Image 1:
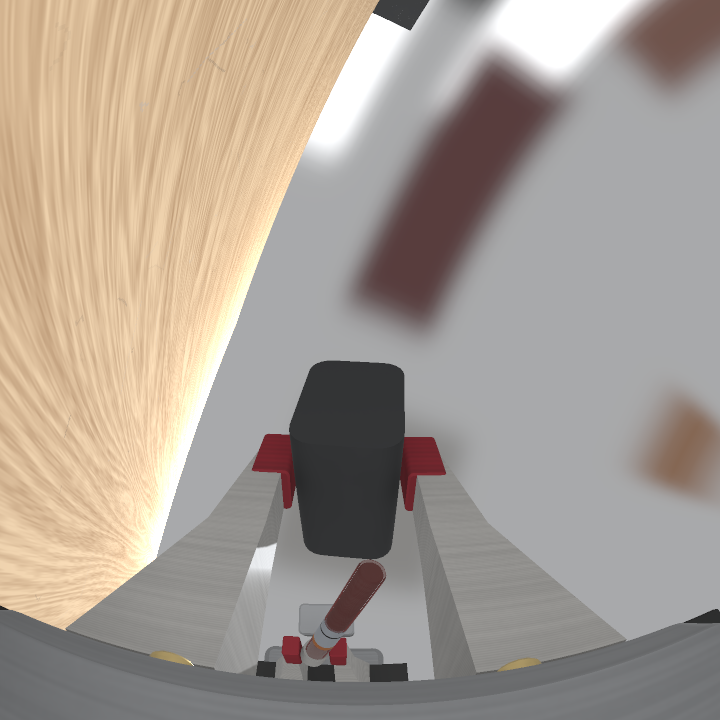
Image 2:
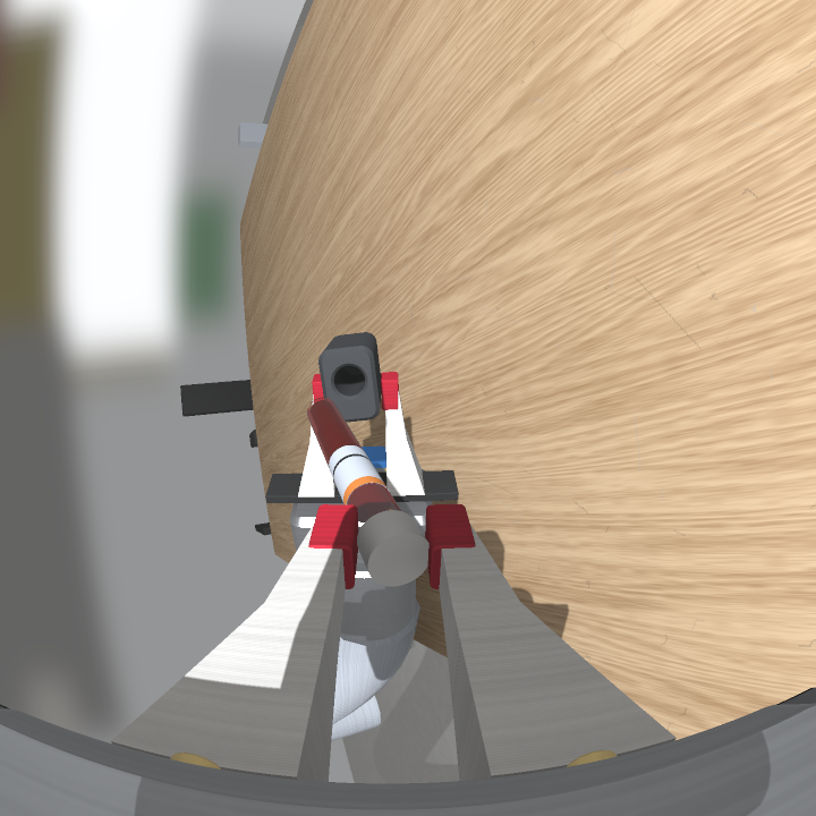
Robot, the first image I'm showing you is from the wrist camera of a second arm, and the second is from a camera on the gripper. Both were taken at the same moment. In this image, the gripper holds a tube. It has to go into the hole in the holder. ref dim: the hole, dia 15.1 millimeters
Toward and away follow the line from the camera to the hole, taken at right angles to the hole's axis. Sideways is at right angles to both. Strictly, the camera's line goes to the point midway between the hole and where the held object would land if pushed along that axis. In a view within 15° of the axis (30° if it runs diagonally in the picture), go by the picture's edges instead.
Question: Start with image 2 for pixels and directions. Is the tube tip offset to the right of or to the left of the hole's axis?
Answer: left

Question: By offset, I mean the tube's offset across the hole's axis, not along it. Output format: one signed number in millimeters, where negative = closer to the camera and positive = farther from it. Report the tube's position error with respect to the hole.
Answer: 6

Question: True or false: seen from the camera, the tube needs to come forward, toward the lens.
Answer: True
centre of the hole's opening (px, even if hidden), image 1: (351, 508)
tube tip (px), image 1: (372, 571)
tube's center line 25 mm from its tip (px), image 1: (352, 599)
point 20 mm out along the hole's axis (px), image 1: (351, 542)
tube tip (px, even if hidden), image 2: (321, 411)
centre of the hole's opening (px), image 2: (349, 381)
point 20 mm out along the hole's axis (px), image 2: (345, 393)
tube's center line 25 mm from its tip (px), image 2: (333, 434)
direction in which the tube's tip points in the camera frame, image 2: [-0.32, -0.33, 0.89]
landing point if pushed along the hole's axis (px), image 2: (332, 387)
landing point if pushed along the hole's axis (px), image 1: (376, 514)
